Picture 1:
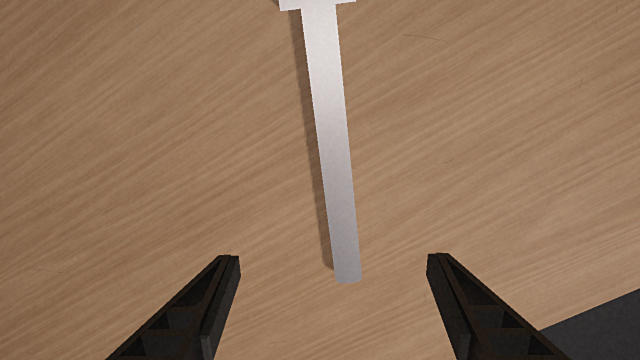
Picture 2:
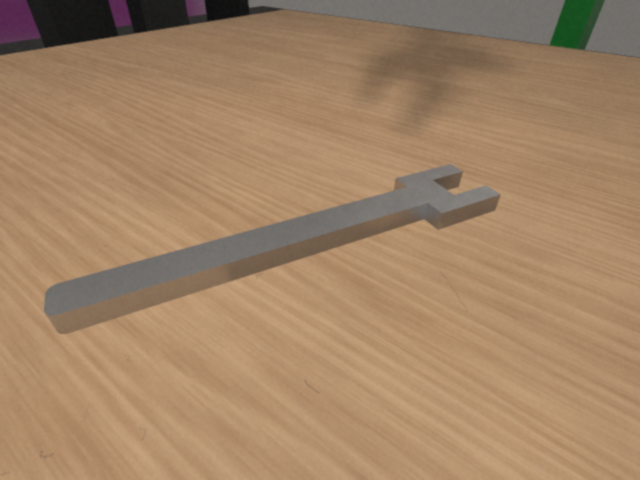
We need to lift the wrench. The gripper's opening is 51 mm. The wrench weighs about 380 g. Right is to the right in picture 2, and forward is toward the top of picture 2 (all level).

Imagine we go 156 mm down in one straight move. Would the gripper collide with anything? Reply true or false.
true
